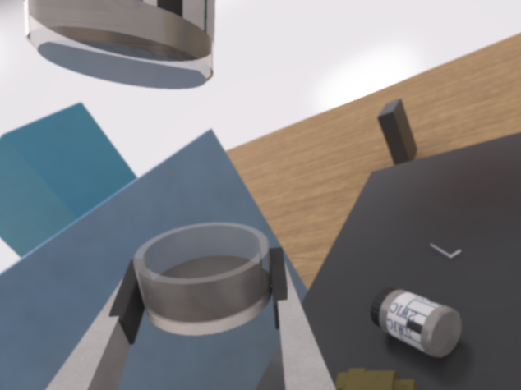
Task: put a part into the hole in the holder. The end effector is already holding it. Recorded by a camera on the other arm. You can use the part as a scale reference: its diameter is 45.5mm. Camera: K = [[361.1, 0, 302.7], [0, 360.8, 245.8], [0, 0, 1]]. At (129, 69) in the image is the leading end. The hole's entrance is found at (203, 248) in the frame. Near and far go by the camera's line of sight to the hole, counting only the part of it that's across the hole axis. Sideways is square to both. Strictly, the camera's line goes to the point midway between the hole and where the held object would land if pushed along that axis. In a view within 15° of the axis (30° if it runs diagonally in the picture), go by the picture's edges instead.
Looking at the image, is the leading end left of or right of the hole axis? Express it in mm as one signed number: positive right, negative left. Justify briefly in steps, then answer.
Leading end at (129, 69), hole at (203, 248)
Gap along the axis ≈ 66.9 mm
Pushed straight in, it lands at (172, 274)
Its miss has a component of 35.4 px left
Scale that way ≈ 2.7 px/mm
Offset = 35.4 / 2.7 = 13.1 mm
Final answer: -13.1

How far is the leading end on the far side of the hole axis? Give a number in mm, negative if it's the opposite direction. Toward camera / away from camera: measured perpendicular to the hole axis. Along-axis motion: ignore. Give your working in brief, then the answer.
Leading end at (129, 69), hole at (203, 248)
Gap along the axis ≈ 66.9 mm
Pushed straight in, it lands at (172, 274)
Its miss has a component of 20.4 px closer to the camera
Scale that way ≈ 1.19 px/mm
Offset = 20.4 / 1.19 = 17.1 mm
Final answer: -17.1

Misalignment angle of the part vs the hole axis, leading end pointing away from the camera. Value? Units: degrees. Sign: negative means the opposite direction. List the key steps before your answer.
If it were straight, the part would be seen about 89° from end-on
It's seen about 103° from end-on
Its back end leans 103 - 89 = 14° farther from the camera, so its leading end points closer to the camera
Final answer: -14

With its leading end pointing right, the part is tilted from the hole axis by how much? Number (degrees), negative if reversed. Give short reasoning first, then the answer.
Leading end at (129, 69)
10 mm back along its center line: (128, 30)
If it were straight, that would be at (120, 27)
The difference has a component of 7.3 px right
At about 4.03 px/mm, that's 7.3 / 4.03 = 1.8 mm
Its back end leans asin(1.8 / 10) = 10° that way, so its leading end points left
Final answer: -10
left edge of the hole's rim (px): (143, 258)
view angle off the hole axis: 64 deg
